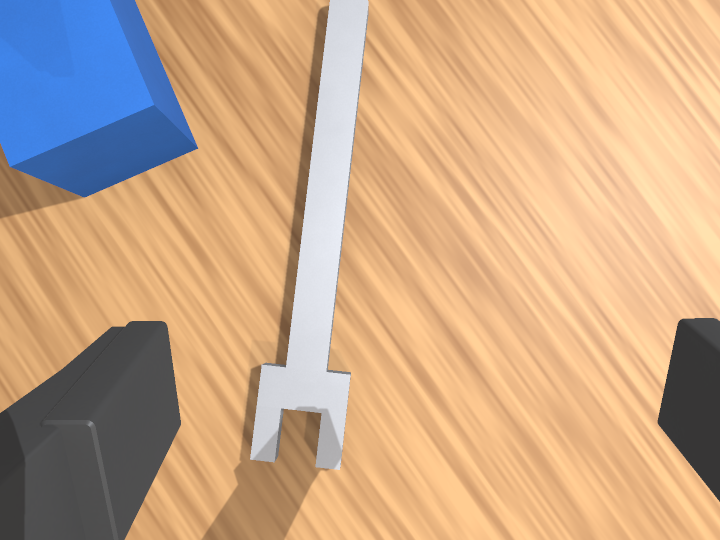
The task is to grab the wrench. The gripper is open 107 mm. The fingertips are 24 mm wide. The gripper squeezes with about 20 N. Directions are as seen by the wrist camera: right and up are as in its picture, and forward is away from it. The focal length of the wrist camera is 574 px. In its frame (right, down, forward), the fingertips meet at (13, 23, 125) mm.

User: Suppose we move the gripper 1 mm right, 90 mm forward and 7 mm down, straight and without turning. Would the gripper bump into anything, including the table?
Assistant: No

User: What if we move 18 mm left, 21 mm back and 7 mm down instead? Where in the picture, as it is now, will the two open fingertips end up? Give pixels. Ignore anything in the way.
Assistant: (37, 436) and (628, 434)

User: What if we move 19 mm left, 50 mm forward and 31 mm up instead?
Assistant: (165, 242) and (515, 240)

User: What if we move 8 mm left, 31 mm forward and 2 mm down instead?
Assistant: (183, 360) and (576, 358)

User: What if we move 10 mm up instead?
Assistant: (175, 330) and (666, 328)

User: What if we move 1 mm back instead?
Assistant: (174, 375) and (667, 373)

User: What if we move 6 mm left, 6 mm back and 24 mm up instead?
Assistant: (138, 265) and (652, 262)

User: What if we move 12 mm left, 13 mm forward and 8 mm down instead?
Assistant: (141, 397) and (585, 395)
